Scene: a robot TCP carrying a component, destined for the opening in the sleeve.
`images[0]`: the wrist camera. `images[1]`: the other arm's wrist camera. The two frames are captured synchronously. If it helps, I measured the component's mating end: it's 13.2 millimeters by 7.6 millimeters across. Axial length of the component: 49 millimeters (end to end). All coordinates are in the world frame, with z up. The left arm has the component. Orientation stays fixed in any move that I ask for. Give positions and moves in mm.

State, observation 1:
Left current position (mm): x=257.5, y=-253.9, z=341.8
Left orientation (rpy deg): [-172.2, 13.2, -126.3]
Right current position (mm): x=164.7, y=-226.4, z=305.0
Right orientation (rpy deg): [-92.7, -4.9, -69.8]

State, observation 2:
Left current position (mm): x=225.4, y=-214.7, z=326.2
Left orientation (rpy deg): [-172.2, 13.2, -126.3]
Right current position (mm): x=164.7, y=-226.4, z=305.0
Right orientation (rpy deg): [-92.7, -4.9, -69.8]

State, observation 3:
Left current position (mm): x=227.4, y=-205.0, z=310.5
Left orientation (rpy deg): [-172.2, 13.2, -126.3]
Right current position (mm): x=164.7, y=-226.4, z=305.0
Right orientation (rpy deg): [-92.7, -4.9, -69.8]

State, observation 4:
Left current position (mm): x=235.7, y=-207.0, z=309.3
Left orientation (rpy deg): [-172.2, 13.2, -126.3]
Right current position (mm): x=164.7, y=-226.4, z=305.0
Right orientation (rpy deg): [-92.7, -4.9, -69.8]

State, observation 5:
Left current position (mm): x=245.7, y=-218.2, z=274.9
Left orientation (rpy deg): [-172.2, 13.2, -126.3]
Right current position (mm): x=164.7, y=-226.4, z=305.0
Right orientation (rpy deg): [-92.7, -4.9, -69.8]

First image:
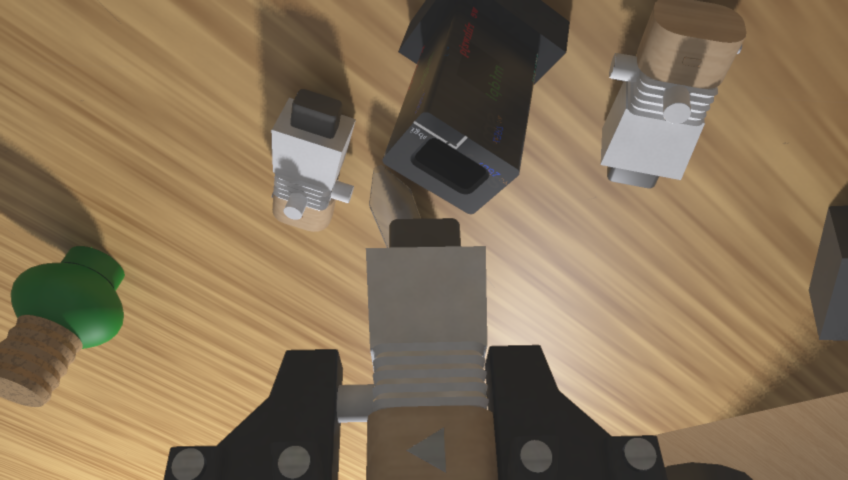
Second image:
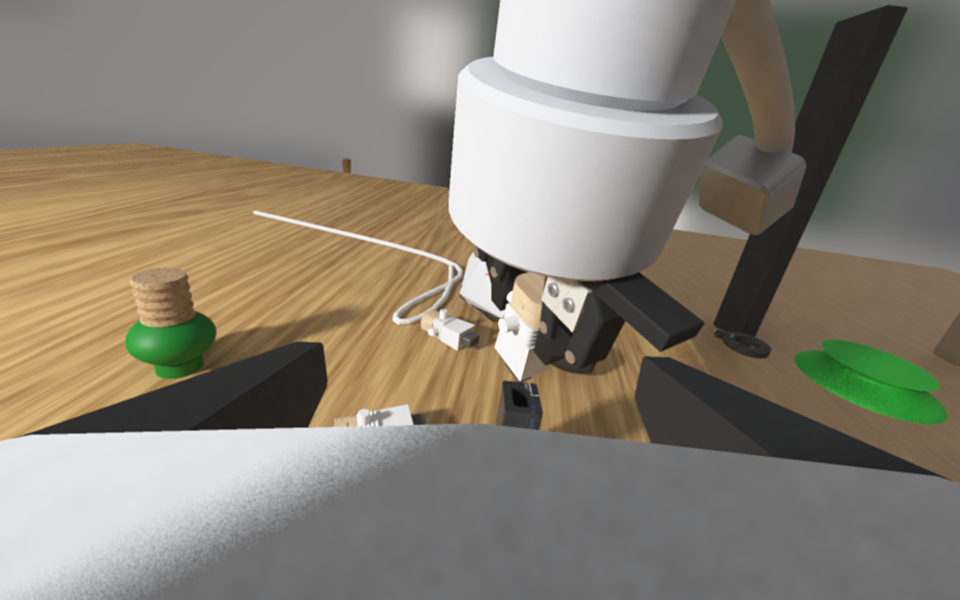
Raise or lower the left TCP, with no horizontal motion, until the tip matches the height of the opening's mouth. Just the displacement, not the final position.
x=0.0, y=0.0, z=-14.1
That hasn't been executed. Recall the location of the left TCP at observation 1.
x=257.5, y=-253.9, z=341.8
